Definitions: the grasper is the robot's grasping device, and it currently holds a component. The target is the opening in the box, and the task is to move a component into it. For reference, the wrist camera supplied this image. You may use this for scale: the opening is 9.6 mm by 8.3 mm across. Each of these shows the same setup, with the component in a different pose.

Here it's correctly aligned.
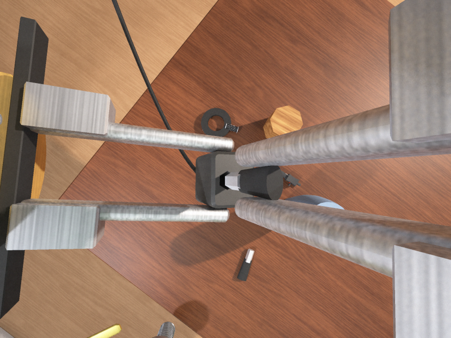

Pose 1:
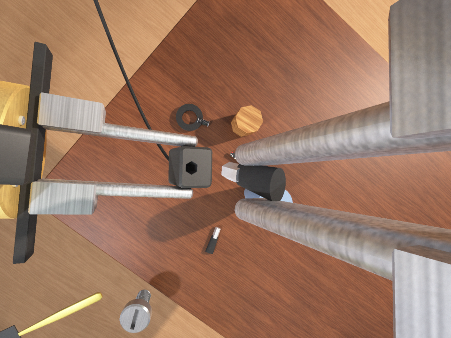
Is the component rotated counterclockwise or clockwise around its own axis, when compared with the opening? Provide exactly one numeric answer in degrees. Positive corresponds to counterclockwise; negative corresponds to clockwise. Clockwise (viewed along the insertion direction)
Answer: 0
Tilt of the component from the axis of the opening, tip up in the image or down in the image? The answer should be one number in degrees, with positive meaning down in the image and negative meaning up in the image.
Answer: -6
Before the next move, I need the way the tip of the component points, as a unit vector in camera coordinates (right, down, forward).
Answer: [-0.43, -0.13, 0.89]
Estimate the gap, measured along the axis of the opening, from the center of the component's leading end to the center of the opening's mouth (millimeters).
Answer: 58.8 mm

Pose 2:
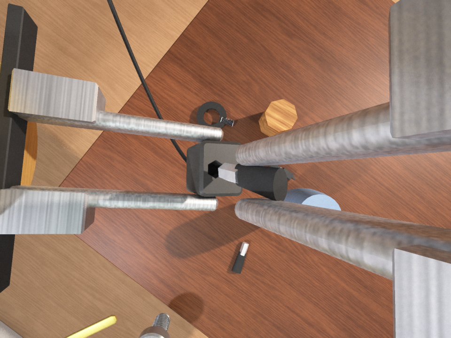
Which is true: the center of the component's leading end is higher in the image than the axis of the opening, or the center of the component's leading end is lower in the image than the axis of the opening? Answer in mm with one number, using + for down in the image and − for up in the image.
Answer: 1.2
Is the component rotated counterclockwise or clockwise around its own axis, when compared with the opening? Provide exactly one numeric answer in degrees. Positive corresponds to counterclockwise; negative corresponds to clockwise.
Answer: 8
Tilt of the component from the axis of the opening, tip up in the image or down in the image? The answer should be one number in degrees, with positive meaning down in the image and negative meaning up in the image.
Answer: -8
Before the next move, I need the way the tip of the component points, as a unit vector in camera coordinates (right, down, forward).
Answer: [-0.50, -0.12, 0.86]
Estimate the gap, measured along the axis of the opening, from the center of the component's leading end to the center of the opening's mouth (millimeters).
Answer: 10.1 mm

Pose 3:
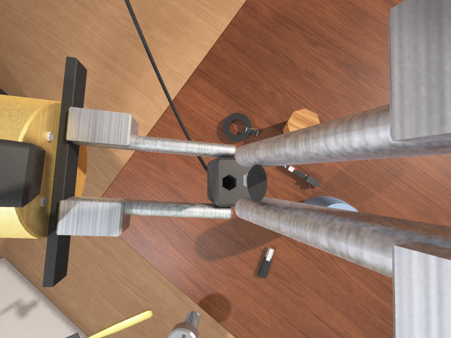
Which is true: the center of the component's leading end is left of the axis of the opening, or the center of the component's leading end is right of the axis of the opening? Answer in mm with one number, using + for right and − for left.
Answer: 5.4
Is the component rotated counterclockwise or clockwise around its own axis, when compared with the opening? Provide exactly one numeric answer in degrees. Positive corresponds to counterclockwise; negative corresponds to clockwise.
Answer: 0
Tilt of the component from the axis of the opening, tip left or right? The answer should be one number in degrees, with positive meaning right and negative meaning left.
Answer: 16
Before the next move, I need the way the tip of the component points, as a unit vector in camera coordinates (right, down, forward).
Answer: [0.05, 0.01, 1.00]
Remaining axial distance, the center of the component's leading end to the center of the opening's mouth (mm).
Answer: Unclear when looking along the axis: about 22 to 38 mm. A look from the side would settle it.
